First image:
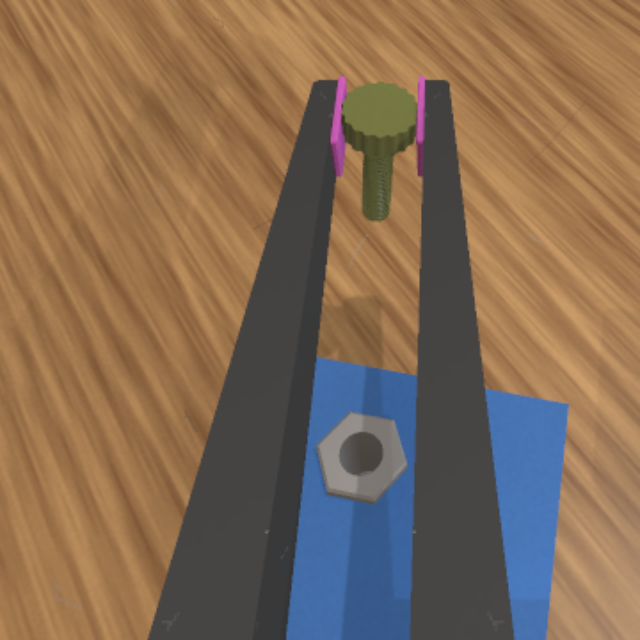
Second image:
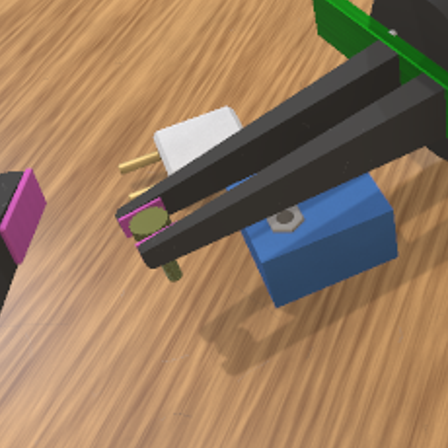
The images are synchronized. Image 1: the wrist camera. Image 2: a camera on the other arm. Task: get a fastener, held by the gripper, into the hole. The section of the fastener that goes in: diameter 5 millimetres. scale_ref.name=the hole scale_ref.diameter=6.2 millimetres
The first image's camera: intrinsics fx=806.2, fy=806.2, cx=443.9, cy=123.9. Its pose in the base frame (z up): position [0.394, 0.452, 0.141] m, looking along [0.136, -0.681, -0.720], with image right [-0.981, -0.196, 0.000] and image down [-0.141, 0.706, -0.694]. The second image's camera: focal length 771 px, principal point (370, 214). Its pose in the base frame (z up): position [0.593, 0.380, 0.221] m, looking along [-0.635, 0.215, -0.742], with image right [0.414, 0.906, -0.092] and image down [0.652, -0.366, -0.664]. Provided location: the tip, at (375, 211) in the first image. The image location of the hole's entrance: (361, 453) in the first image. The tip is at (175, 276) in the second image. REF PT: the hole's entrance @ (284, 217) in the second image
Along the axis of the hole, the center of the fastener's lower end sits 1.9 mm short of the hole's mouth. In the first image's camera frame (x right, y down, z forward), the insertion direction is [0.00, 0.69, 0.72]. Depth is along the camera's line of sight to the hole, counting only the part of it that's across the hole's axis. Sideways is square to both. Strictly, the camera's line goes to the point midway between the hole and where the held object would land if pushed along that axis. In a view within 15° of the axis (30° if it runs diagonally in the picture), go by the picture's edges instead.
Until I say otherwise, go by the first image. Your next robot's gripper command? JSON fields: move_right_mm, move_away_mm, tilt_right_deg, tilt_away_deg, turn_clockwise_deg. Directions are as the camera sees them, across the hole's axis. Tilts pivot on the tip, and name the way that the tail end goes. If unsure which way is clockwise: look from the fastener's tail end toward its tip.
{"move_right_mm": -7.1, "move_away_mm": -40.8, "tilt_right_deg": -5, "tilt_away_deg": 1, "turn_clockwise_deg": 0}
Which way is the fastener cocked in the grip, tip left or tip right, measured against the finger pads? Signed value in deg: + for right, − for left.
-5
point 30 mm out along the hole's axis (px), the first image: (341, 348)
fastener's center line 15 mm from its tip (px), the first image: (378, 154)
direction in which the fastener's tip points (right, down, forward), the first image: [-0.09, 0.69, 0.72]
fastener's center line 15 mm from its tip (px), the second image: (160, 244)
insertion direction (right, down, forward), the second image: [0.09, 0.66, 0.74]
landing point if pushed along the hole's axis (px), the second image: (177, 280)
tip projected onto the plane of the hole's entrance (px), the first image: (376, 217)
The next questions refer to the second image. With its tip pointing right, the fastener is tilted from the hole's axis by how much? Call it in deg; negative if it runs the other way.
1
